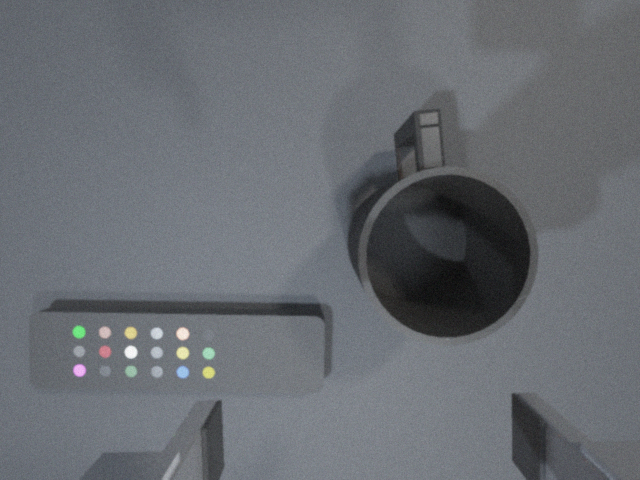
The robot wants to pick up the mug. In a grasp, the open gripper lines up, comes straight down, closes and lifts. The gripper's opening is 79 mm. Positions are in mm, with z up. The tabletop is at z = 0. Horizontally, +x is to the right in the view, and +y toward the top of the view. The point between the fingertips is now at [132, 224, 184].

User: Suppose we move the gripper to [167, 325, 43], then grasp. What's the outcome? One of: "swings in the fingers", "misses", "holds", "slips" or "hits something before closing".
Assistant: holds
